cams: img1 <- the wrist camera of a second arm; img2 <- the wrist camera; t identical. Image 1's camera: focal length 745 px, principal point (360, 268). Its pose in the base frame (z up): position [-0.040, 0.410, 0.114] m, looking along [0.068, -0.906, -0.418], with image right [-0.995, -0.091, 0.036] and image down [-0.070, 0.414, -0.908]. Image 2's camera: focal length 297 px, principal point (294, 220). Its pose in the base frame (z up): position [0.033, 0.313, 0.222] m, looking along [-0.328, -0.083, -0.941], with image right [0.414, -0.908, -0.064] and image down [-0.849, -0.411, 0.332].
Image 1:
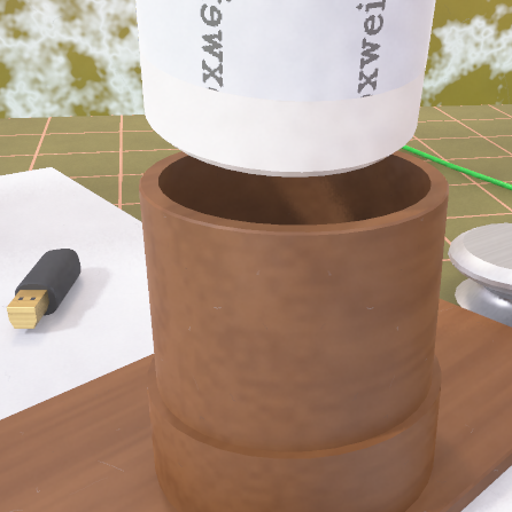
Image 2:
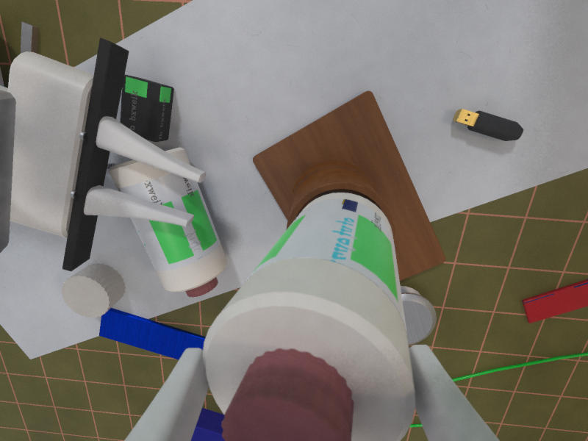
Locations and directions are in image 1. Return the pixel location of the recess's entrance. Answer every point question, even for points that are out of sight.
(296, 176)
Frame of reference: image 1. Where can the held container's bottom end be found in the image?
(283, 118)
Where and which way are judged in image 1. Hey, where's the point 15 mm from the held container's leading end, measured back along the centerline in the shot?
(286, 38)
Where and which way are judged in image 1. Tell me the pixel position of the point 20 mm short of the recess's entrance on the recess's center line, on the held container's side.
(296, 70)
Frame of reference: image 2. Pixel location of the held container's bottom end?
(341, 239)
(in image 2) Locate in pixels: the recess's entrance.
(339, 235)
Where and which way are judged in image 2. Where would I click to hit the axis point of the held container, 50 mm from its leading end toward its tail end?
(326, 291)
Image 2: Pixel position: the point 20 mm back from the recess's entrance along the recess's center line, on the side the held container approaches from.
(342, 251)
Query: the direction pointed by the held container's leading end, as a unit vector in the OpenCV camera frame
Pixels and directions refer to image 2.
[0.25, -0.32, 0.91]
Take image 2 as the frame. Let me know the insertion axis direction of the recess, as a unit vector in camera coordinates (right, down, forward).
[0.06, -0.33, 0.94]
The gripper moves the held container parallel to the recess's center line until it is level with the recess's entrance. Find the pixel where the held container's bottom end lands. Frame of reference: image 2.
(339, 230)
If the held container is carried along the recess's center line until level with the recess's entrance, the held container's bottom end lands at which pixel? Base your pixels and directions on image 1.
(283, 176)
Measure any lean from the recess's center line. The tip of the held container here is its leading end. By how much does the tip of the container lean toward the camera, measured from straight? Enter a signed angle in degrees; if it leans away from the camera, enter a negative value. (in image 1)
-11°
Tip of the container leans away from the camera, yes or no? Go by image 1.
Yes
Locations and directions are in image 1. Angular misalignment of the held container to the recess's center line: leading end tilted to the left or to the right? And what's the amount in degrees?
Left, 2°
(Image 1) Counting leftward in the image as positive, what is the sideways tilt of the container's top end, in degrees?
-2°
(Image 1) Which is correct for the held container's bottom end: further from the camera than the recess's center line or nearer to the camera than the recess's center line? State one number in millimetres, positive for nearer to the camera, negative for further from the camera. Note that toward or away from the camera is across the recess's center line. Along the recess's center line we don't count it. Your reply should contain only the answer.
+0.6
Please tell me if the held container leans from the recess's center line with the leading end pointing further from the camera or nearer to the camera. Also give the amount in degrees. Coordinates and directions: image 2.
Further, 3°
